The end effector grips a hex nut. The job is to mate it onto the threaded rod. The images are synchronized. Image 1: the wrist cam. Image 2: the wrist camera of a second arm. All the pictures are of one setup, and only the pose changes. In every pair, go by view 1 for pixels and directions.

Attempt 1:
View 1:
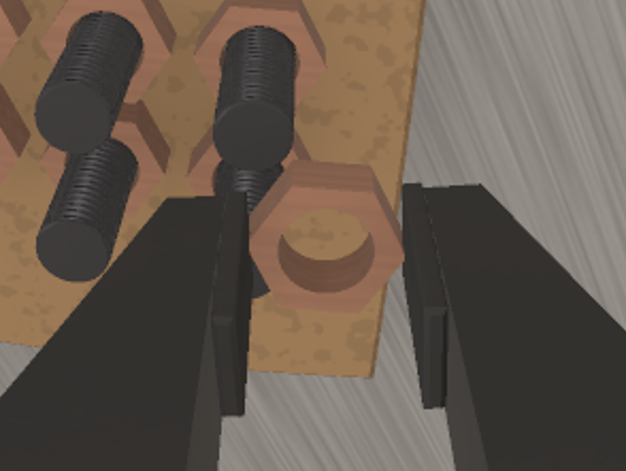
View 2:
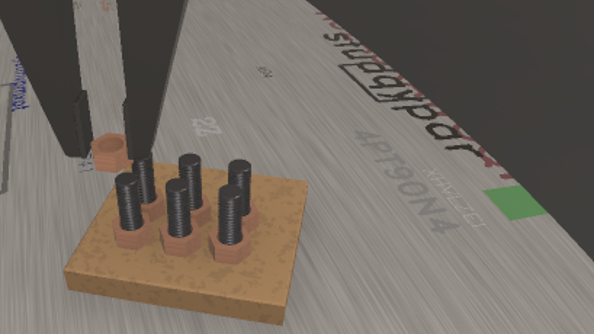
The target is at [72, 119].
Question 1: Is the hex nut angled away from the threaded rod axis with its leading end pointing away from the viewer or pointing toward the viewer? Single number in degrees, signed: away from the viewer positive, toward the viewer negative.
5
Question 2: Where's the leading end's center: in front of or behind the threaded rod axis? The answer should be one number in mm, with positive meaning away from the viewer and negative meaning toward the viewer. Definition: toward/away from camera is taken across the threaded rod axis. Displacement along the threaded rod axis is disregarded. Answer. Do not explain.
5.6
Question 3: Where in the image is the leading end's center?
[325, 220]
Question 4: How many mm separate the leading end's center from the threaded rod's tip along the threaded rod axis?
0.8 mm

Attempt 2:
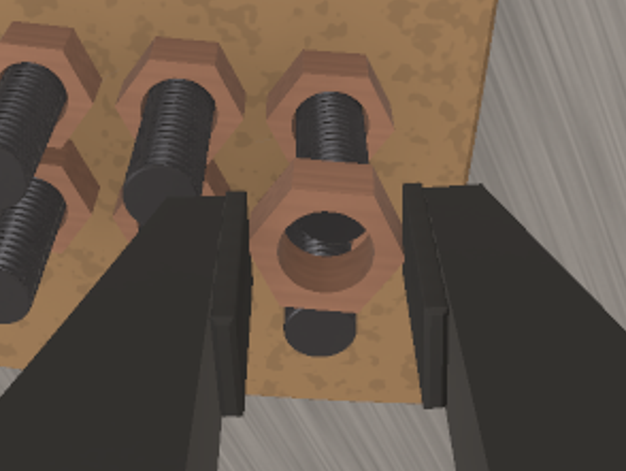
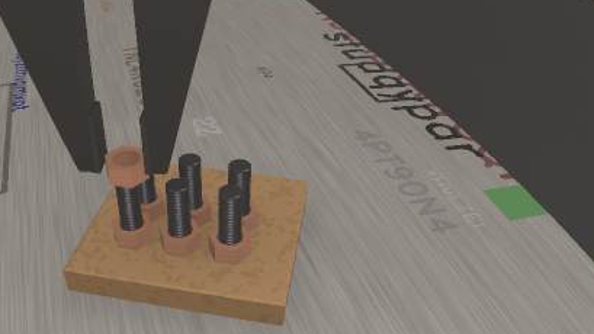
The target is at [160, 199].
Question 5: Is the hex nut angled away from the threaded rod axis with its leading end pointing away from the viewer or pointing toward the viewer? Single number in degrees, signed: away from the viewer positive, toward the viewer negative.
4
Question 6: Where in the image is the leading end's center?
[326, 218]
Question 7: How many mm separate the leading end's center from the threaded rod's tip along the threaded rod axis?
1.8 mm

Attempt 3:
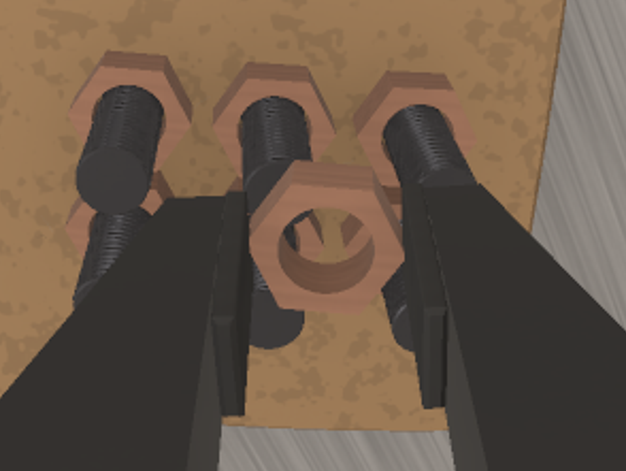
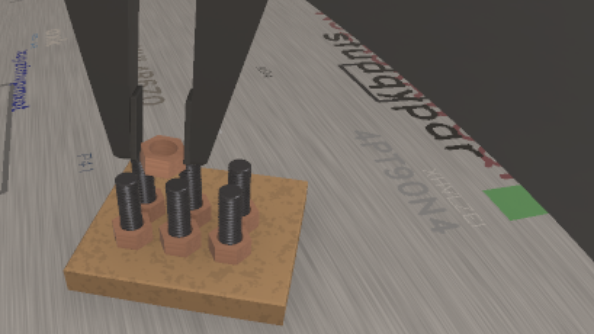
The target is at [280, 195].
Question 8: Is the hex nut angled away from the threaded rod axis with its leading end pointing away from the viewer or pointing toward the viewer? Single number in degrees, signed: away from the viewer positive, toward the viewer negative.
4
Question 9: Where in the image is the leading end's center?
[327, 222]
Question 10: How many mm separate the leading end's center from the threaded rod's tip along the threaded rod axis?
6.8 mm

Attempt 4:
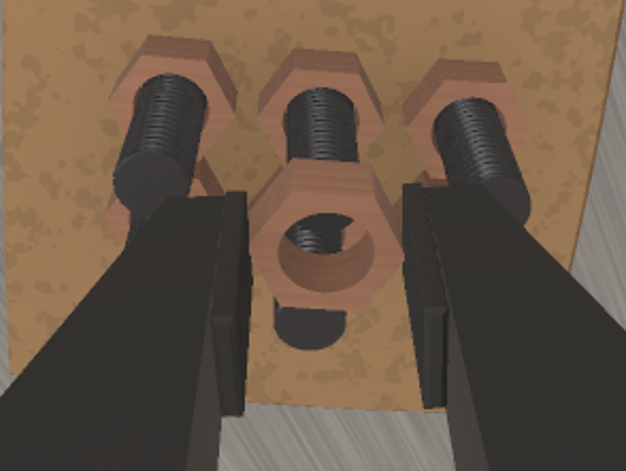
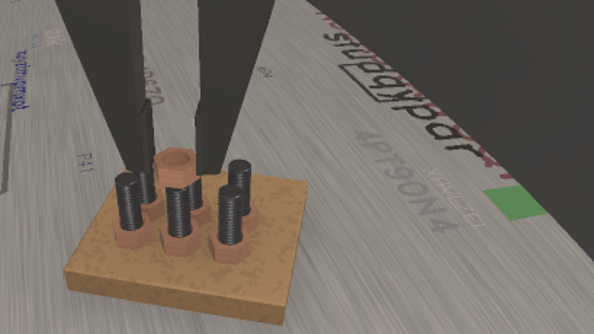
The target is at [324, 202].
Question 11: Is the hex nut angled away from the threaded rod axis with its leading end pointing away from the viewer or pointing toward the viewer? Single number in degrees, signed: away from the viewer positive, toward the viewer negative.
0
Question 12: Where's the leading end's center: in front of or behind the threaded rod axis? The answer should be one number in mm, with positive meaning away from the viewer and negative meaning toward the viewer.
0.0
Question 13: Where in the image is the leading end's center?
[324, 216]
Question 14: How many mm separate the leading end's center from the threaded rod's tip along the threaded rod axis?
2.9 mm
